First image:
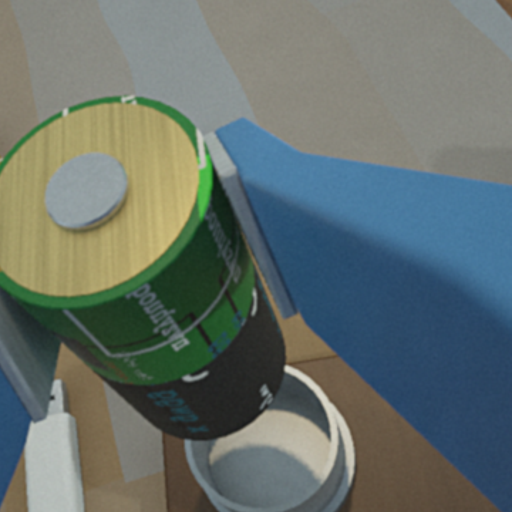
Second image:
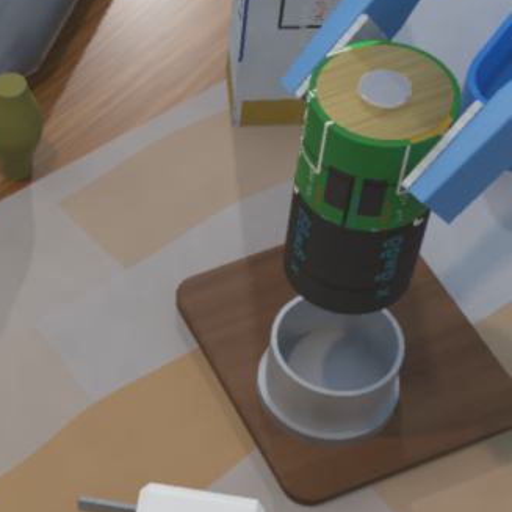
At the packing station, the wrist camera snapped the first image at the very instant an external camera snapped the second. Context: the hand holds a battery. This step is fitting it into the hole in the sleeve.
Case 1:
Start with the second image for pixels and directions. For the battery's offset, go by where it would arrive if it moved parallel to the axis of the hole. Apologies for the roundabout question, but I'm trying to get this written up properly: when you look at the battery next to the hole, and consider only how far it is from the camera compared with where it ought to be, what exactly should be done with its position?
Move it farther from the camera

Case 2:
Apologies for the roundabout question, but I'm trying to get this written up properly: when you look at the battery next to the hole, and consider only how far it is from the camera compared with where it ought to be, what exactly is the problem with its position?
It's too close to the camera

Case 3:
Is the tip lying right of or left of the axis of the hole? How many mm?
left, 2.0 mm

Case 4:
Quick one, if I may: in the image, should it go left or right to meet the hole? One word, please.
right

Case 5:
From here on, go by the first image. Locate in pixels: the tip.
(203, 359)

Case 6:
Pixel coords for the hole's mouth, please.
(258, 434)

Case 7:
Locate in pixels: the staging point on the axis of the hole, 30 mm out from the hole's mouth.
(230, 395)

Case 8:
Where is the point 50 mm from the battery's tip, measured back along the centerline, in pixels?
(116, 235)

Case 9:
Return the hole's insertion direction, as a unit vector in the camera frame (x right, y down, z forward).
[0.34, 0.47, 0.81]

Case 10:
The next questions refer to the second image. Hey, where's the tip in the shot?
(347, 264)

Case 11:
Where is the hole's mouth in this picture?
(337, 340)

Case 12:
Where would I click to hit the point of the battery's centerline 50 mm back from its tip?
(376, 126)

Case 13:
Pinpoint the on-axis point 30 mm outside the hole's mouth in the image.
(352, 276)

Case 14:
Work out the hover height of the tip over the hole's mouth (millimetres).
40.4 mm

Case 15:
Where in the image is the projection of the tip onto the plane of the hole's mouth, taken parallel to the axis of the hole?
(327, 353)

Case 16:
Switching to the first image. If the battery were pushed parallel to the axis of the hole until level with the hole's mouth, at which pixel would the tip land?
(245, 416)

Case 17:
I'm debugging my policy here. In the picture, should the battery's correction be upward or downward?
Downward
